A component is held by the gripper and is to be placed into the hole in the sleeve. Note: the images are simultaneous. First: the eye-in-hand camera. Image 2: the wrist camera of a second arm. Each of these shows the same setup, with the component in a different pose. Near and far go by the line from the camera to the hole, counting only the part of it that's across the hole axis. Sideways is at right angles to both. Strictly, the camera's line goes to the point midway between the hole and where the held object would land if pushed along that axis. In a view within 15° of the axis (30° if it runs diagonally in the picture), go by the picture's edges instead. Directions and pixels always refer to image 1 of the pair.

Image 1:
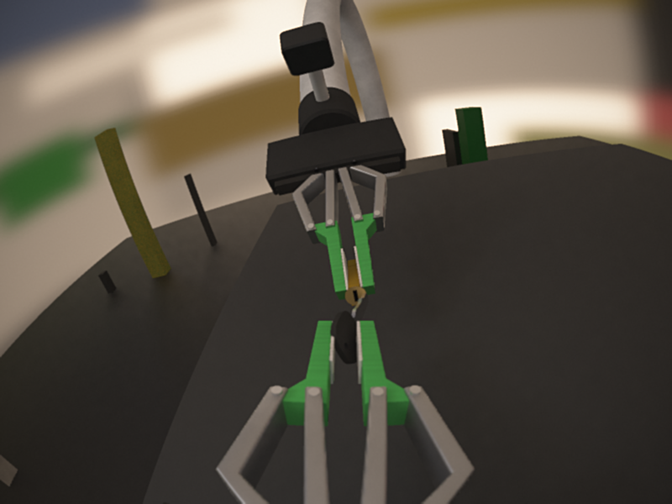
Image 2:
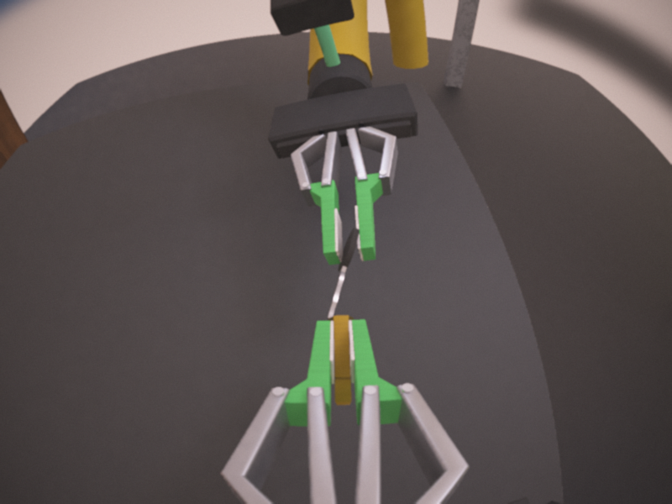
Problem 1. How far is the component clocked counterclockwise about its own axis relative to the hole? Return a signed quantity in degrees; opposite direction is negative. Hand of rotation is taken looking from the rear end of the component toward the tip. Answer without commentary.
15
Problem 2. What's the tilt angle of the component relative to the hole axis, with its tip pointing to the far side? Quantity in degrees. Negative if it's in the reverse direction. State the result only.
-1
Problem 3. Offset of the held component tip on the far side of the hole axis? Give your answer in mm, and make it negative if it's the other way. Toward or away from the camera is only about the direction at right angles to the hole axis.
-0.6
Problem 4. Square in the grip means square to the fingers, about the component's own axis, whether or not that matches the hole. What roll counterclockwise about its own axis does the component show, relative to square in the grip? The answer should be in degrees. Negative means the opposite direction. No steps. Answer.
26
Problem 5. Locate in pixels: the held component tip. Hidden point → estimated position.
[365, 294]
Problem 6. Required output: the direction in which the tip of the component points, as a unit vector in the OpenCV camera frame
[0.29, -0.40, 0.87]

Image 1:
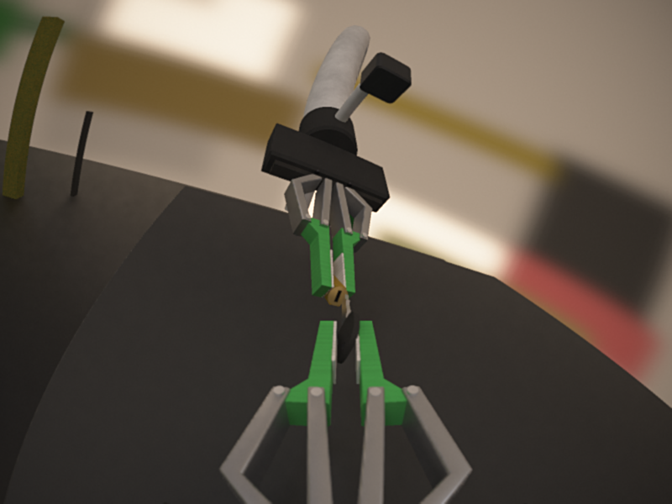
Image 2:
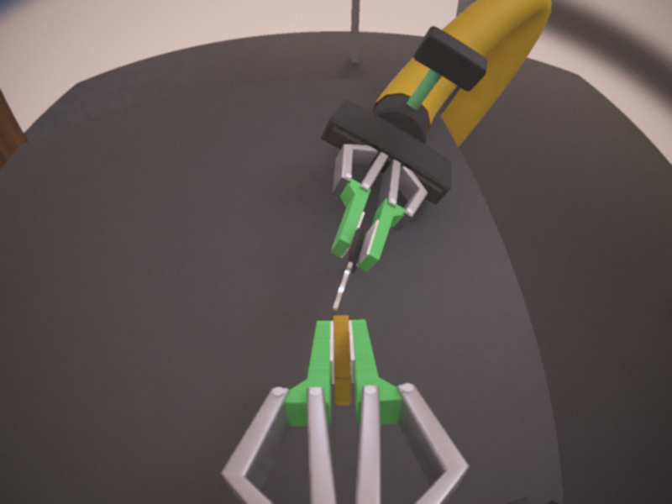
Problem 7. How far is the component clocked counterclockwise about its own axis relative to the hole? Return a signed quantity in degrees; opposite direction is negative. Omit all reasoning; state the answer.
-1
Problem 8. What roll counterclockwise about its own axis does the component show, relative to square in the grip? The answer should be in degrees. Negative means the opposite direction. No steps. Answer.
-25
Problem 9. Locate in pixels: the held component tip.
[346, 296]
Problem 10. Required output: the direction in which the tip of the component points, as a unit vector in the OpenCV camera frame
[0.03, -0.36, 0.93]

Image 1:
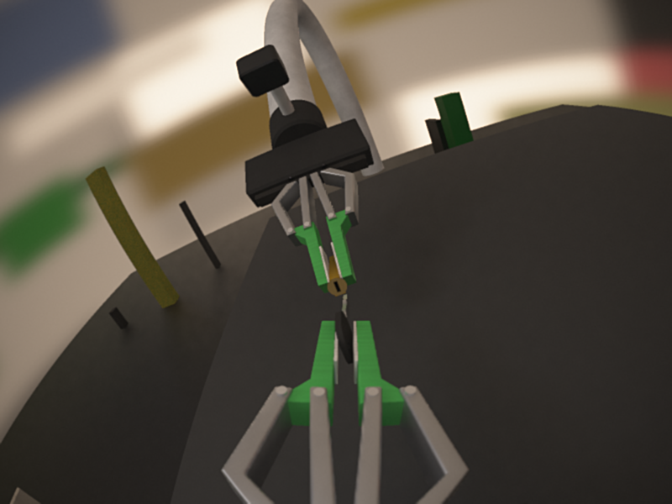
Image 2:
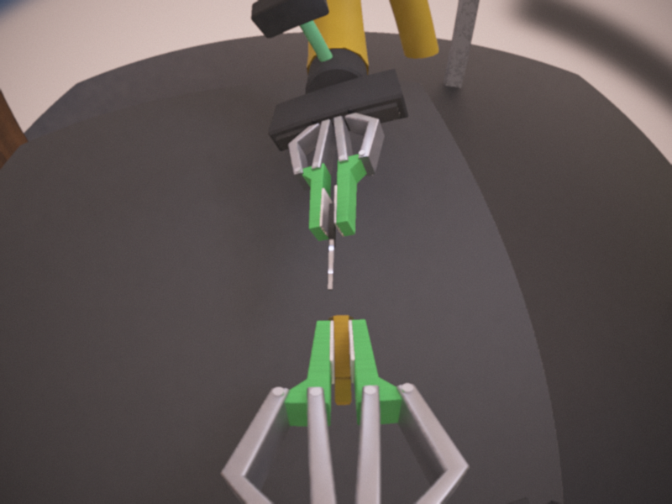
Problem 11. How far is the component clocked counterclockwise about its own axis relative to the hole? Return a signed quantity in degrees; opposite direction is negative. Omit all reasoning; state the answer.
-1
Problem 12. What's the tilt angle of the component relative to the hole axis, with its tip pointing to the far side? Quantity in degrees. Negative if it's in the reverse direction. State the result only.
-1
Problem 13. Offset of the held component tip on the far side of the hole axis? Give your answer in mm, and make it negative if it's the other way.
-1.6
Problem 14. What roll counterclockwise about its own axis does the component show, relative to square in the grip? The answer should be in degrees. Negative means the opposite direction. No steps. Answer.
18
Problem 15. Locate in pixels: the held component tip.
[345, 296]
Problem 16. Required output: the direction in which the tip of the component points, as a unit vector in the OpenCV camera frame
[0.03, -0.36, 0.93]

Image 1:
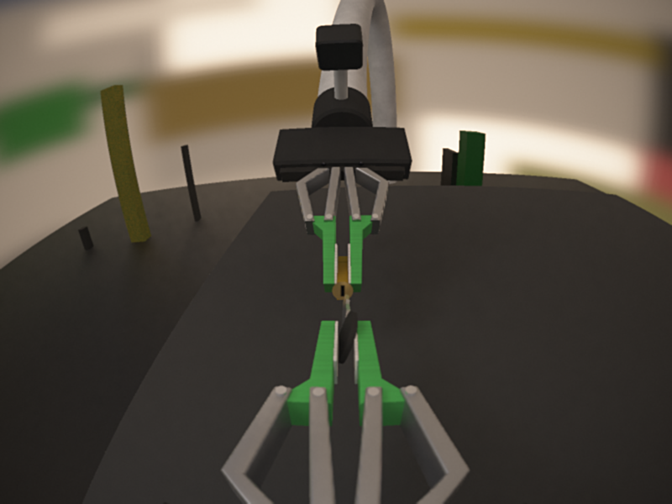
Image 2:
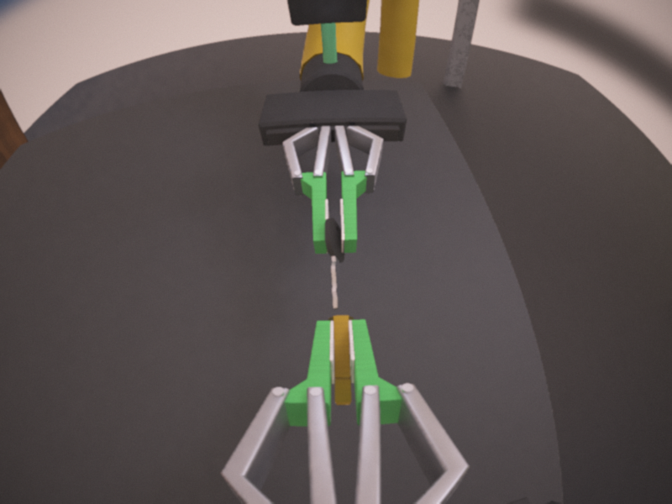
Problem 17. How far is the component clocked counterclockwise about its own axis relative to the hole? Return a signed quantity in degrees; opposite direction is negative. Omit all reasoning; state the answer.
-19
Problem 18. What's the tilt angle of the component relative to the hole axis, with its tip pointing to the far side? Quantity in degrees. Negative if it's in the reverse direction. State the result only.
0
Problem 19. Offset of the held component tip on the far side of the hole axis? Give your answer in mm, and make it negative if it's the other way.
0.4
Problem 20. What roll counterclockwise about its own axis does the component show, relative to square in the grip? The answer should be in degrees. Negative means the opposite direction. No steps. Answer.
-19
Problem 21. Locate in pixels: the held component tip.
[346, 296]
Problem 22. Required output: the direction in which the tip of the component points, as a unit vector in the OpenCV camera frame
[0.03, -0.36, 0.93]

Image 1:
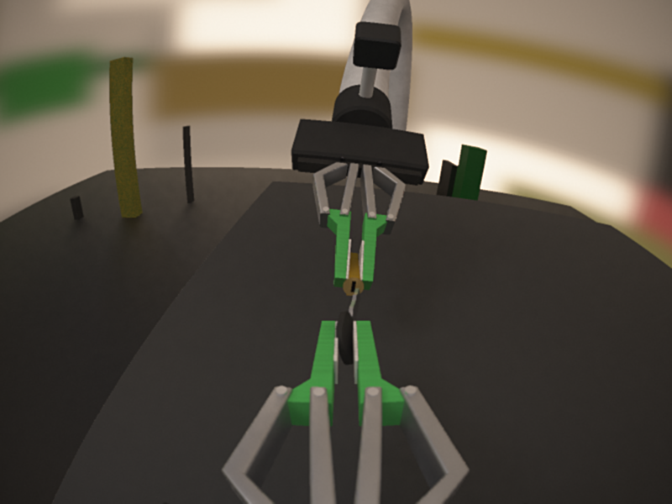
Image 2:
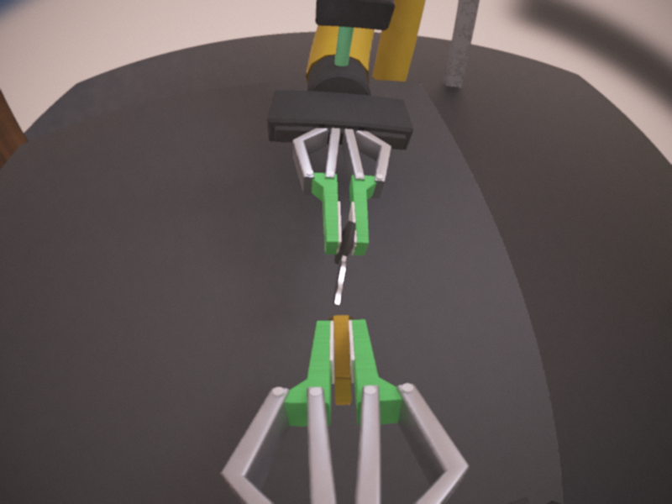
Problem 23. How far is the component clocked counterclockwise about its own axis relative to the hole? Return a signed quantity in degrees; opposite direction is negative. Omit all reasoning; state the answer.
22
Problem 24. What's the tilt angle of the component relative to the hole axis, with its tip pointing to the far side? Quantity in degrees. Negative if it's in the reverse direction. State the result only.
-7
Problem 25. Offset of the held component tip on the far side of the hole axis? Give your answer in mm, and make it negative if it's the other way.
-1.6
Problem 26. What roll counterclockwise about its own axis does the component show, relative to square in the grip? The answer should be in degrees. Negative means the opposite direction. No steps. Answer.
15
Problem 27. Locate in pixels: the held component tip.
[357, 290]
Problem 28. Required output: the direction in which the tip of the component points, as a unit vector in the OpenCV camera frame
[0.18, -0.47, 0.86]

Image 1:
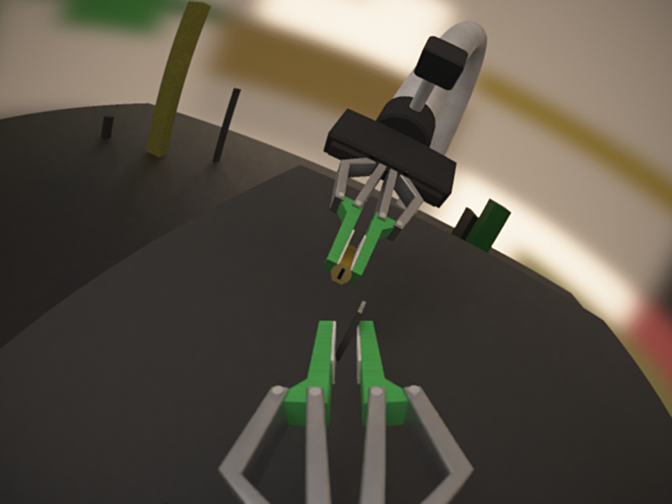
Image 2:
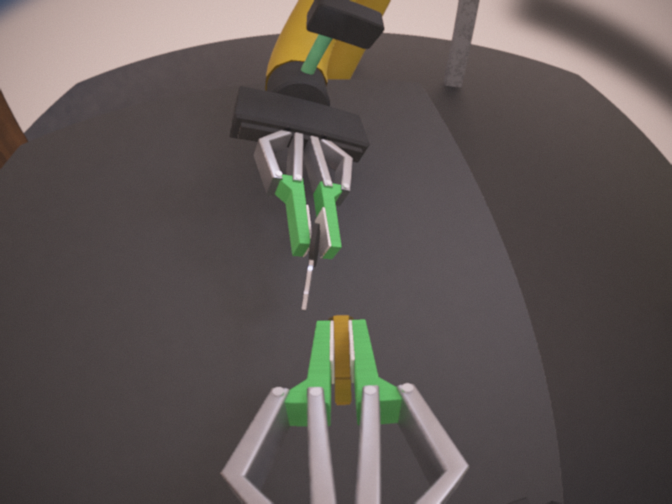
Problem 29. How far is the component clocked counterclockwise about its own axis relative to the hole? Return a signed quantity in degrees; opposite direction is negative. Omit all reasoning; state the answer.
2
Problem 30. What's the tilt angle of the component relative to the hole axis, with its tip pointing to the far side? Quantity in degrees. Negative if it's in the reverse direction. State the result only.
2
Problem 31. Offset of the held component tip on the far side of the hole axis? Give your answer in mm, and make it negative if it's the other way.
13.6
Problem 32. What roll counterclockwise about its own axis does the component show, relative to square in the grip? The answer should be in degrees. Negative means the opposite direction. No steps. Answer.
-24
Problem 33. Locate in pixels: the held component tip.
[363, 302]
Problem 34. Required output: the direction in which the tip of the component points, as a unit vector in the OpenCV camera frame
[0.26, -0.25, 0.93]
